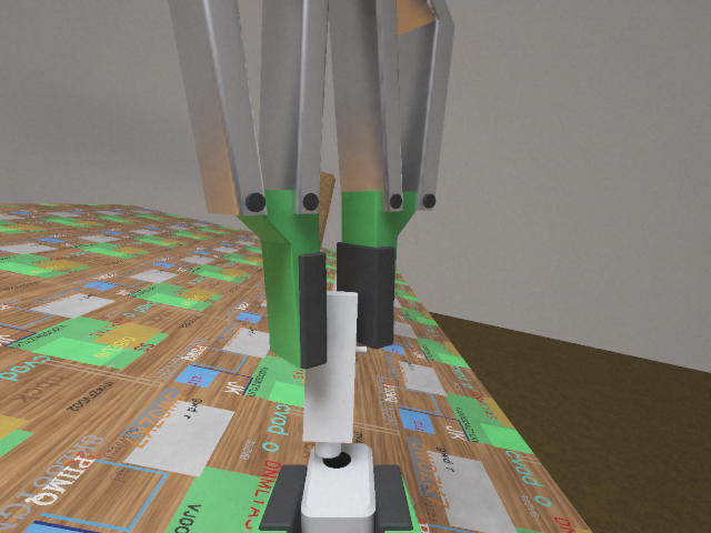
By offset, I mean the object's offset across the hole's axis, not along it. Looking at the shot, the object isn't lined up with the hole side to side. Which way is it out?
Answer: Left
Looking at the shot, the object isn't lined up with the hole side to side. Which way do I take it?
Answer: Right
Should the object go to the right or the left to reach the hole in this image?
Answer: The right
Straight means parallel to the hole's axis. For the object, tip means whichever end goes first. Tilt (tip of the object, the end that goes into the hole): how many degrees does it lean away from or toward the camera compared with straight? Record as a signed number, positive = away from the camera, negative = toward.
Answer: -6°
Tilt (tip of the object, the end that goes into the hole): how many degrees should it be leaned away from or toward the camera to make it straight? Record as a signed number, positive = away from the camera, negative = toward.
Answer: 6°
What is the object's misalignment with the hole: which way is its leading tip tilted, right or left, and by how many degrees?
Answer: Left, 2 degrees
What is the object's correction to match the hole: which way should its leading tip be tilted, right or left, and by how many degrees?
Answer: Right, 2 degrees
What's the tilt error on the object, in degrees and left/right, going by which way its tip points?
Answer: 2° left
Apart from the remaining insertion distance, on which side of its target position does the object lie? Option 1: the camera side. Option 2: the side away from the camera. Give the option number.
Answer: 1
